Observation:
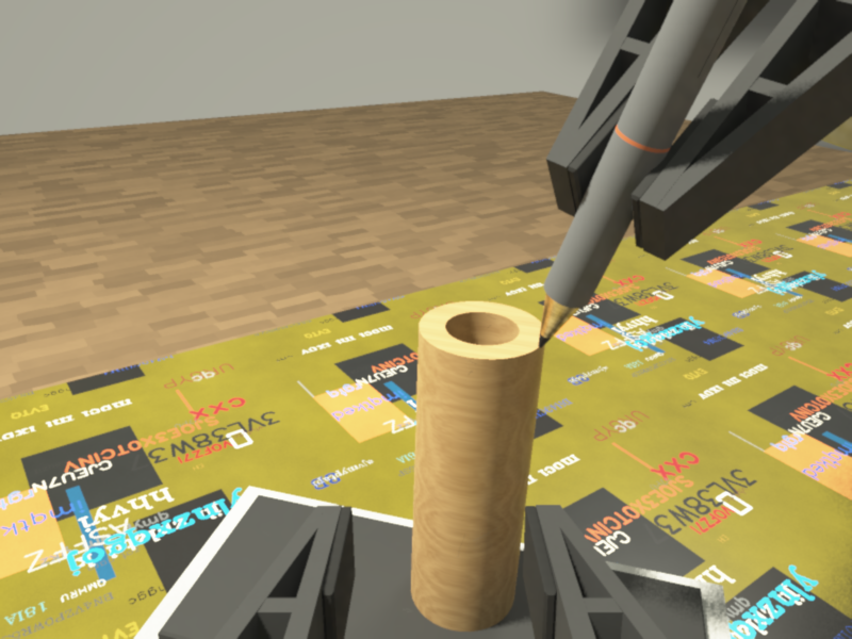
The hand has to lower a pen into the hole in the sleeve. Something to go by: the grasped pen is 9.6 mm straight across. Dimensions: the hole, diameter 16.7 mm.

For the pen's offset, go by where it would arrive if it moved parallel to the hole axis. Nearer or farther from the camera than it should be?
nearer

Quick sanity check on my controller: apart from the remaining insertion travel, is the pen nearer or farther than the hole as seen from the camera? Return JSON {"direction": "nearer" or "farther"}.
{"direction": "nearer"}

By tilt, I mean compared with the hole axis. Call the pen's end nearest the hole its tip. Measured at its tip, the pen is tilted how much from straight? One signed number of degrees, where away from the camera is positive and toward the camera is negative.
+12°

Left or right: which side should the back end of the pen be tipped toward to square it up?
Left

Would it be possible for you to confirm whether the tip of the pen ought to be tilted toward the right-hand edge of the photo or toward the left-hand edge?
It ought to be tilted toward the right-hand edge.

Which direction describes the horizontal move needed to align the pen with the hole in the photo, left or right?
Left

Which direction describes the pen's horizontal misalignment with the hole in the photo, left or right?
Right

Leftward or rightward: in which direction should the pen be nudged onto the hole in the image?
Leftward
